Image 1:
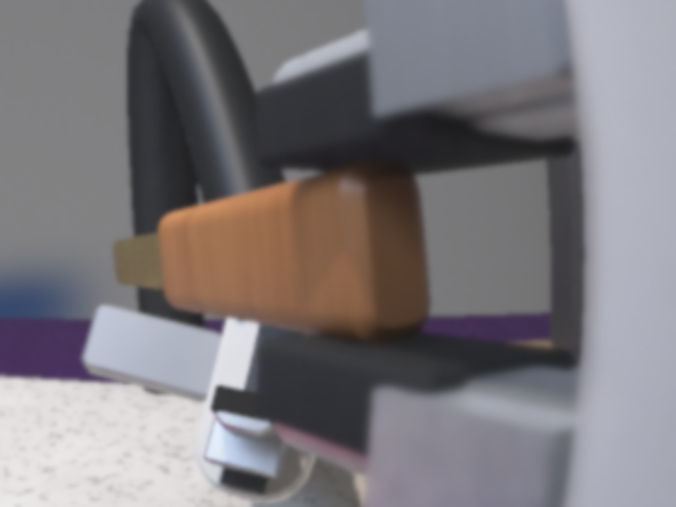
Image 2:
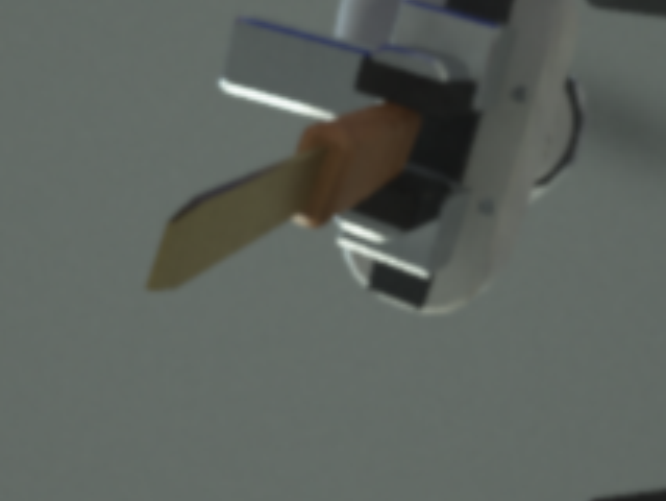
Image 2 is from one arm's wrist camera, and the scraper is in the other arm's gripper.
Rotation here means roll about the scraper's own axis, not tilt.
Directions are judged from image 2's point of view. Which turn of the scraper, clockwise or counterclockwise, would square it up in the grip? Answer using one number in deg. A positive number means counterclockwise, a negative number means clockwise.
5.8
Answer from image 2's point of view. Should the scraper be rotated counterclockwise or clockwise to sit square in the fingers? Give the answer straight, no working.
Counterclockwise
